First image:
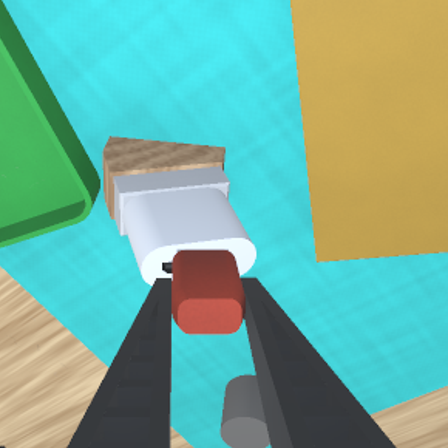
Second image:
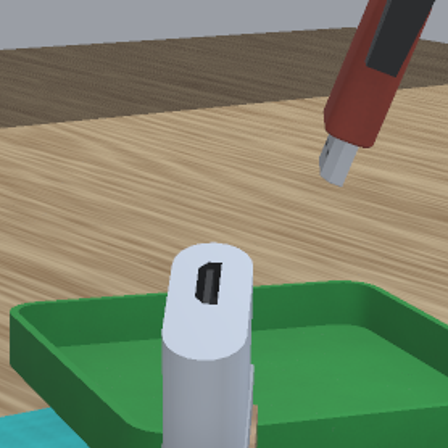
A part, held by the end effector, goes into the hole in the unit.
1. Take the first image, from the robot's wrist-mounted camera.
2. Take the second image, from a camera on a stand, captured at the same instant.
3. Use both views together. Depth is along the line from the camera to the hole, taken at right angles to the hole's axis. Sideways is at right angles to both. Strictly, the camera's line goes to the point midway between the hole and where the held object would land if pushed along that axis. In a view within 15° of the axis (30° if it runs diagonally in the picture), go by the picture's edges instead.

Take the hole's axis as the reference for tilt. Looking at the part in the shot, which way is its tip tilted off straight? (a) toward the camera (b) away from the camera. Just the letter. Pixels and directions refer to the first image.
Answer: b
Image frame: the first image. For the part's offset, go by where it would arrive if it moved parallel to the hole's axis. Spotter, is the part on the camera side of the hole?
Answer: Yes
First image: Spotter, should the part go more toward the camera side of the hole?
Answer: No
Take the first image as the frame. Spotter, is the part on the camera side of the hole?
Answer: Yes
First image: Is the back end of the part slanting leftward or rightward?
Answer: It slants leftward.
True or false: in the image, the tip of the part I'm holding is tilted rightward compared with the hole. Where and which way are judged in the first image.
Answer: True
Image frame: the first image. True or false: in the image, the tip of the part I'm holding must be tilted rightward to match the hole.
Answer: False
